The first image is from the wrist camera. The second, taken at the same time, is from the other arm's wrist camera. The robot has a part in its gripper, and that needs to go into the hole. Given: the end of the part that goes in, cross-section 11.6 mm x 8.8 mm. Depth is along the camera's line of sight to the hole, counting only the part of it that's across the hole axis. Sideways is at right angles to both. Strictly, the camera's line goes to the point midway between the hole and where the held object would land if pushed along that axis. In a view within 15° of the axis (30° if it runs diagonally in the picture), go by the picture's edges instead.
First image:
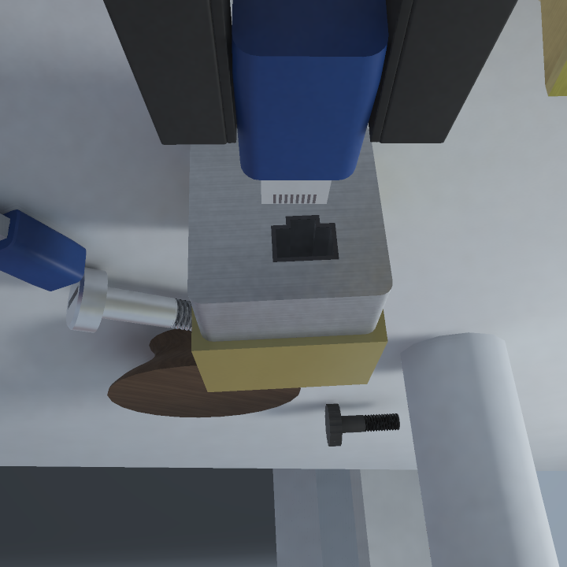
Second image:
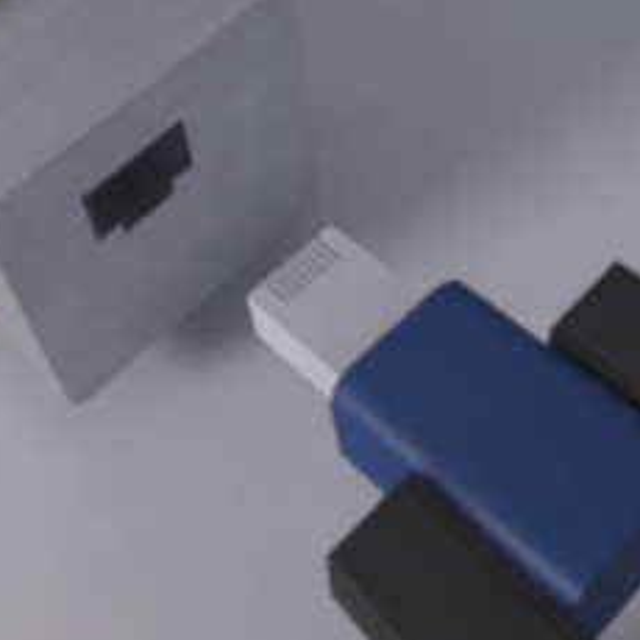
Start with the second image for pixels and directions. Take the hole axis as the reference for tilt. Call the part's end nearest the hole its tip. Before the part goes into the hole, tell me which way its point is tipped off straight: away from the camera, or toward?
Away
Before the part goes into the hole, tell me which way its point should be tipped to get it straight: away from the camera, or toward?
Toward
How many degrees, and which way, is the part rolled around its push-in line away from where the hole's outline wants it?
2° clockwise.
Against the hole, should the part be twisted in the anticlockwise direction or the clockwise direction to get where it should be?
anticlockwise
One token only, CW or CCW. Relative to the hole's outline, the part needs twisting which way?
CCW
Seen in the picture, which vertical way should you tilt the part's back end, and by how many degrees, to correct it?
Down, 2°
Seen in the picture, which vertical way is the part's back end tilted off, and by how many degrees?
Up, 2°
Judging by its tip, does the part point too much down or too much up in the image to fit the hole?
down
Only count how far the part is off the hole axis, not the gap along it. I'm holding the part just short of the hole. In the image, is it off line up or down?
up
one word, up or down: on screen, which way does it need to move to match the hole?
down
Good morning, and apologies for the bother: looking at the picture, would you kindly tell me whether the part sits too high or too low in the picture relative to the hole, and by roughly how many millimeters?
Too high, by 3 mm
